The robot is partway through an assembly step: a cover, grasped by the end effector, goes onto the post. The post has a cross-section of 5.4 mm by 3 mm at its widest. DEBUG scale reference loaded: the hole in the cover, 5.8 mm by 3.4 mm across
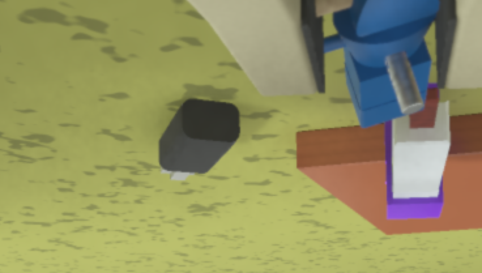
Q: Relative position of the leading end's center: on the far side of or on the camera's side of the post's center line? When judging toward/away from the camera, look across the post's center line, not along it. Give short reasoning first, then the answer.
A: Leading end at (385, 95), post at (424, 94)
Gap along the axis ≈ 17.9 mm
Pushed straight on, it lands at (385, 126)
Its miss has a component of 33.7 px towards the camera
Scale that way ≈ 4.93 px/mm
Offset = 33.7 / 4.93 = 6.8 mm
Answer: Camera's side

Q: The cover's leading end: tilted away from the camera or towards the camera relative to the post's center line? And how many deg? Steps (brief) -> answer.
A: If it were straight, the cover would be seen about 19° from end-on
It's seen about 21° from end-on
Its back end leans 21 - 19 = 2° away from the camera, so its leading end points towards the camera
Answer: 2° towards

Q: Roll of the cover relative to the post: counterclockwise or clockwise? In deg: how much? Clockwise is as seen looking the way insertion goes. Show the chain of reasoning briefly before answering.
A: Across its leading end, its midline runs from (353, 105) to (416, 85)
Matched to the post, that would run from (351, 96) to (418, 94)
So it's rolled about 16° counterclockwise
Answer: 16° counterclockwise

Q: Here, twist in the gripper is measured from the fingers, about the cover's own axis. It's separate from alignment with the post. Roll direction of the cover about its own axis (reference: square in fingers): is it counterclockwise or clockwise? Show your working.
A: Across its leading end, its midline runs from (353, 105) to (416, 85)
Square in the fingers, that would run from (351, 96) to (418, 94)
So it's rolled about 16° counterclockwise
Answer: Counterclockwise

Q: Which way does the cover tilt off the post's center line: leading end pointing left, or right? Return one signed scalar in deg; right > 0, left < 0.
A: -1
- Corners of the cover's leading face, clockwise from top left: (345, 81), (408, 61), (425, 110), (361, 129)
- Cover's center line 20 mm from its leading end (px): (386, 45)
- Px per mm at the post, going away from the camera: 4.9
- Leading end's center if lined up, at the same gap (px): (429, 59)
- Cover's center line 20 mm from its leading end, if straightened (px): (384, 50)
